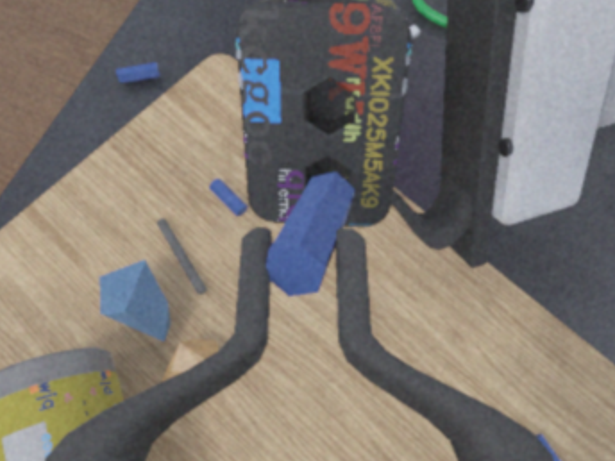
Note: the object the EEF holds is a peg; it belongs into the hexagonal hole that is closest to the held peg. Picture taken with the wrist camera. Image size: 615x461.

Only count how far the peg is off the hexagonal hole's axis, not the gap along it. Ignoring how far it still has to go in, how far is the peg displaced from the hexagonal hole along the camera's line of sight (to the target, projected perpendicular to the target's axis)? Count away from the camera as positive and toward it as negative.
-3.7 mm
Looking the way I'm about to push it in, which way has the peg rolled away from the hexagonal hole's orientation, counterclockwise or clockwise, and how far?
Clockwise, 10°.
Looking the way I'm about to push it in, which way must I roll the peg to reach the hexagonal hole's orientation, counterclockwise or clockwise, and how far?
Counterclockwise, 10°.
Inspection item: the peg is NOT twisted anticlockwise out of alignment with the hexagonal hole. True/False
True
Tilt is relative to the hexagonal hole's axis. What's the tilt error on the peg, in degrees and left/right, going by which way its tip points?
9° right
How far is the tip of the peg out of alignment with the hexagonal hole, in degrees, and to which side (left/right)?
9 degrees, right
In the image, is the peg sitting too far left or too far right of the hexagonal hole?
Right
